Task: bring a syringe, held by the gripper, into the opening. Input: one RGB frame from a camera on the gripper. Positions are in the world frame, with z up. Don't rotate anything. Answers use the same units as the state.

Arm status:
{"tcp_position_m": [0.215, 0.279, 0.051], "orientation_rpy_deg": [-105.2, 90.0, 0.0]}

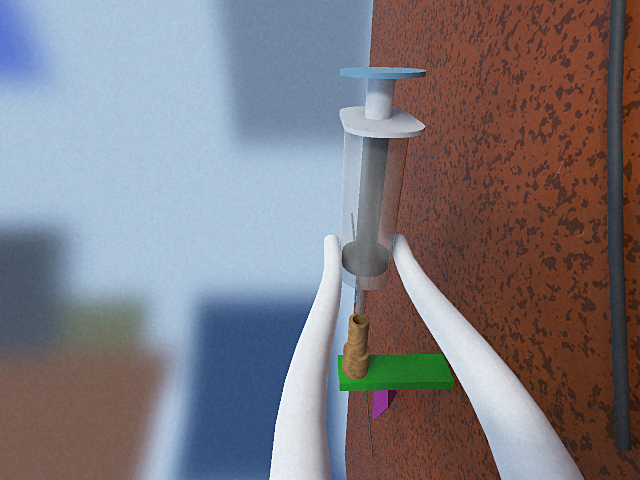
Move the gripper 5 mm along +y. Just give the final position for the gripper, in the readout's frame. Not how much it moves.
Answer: [0.215, 0.284, 0.051]
